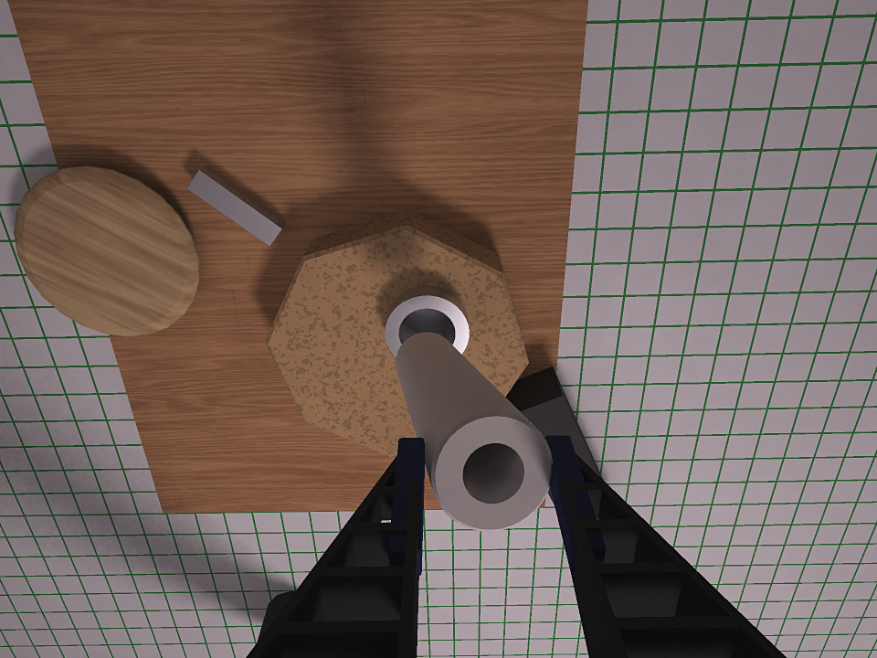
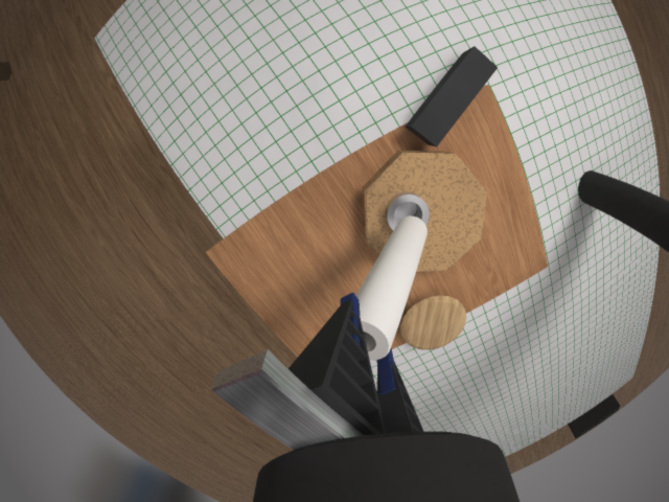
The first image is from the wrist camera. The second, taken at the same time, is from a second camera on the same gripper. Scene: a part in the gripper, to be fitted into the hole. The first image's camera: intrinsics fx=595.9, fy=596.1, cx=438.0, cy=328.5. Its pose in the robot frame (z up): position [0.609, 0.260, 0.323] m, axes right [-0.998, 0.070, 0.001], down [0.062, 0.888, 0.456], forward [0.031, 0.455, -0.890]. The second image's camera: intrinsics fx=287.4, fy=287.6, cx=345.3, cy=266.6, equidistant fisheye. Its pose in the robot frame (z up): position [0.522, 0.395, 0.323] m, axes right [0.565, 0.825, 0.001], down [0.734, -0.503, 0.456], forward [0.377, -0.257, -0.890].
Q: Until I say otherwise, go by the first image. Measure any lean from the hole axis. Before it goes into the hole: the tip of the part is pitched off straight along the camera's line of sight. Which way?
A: Away from the lens
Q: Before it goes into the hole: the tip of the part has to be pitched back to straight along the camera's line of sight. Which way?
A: Toward the lens
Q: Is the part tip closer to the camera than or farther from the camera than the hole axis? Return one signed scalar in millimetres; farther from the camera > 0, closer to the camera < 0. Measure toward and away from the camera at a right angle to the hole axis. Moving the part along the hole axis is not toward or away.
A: -5.4
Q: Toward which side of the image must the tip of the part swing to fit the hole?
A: Right
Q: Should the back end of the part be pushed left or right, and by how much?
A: Left, 7°
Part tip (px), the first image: (426, 362)
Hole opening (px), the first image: (427, 334)
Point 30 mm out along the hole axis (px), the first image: (426, 364)
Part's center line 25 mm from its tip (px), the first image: (432, 373)
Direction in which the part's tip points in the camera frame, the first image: [-0.13, -0.12, 0.98]
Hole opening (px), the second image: (408, 215)
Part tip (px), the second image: (411, 231)
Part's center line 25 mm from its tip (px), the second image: (406, 242)
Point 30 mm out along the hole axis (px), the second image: (415, 225)
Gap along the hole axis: 37.9 mm
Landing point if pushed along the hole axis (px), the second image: (403, 218)
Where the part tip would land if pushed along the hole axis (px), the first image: (427, 324)
